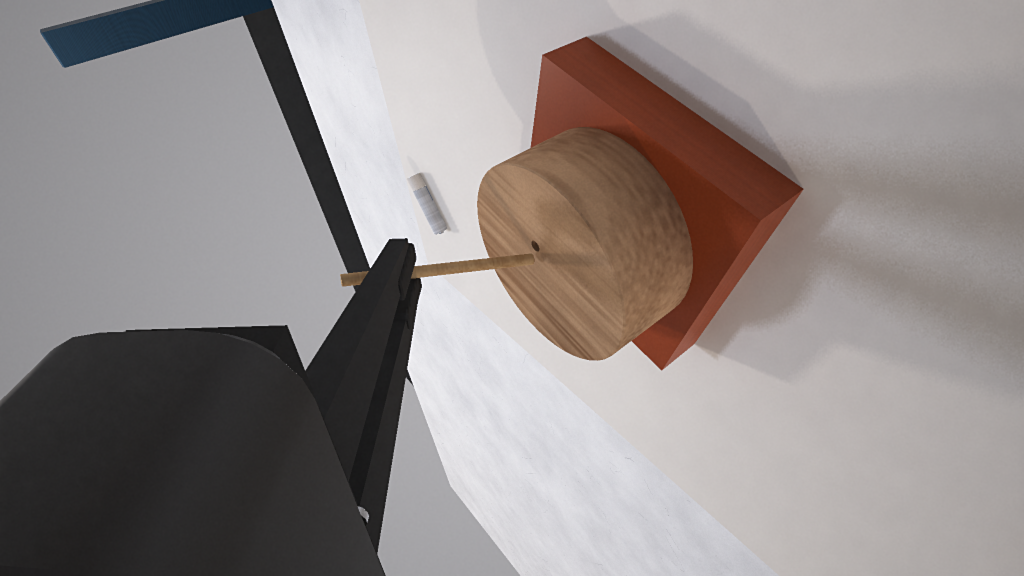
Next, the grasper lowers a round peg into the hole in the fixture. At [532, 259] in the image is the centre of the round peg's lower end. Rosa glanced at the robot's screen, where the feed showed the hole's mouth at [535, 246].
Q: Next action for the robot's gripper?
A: Tilt the round peg's tail end 22.9° down in the image and 3.1° towards the camera, pivoting on its tip. Move the round peg 3.3 mm up in the image and 2.5 mm towards the camera. Then slide it straight in.
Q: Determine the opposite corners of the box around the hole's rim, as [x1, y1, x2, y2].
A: [531, 240, 539, 251]
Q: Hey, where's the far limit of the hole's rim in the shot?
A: [532, 247]
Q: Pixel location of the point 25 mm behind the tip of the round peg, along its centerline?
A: [464, 266]
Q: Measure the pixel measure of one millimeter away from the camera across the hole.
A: 1.3
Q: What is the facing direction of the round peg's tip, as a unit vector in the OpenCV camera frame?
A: [0.93, -0.12, 0.34]
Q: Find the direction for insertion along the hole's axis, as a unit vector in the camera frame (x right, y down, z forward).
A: [0.78, -0.48, 0.40]
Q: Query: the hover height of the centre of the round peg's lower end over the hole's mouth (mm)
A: 2.4
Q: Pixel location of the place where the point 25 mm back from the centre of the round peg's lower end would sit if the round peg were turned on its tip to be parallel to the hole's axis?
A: [475, 293]
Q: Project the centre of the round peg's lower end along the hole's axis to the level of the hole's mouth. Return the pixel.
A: [537, 255]
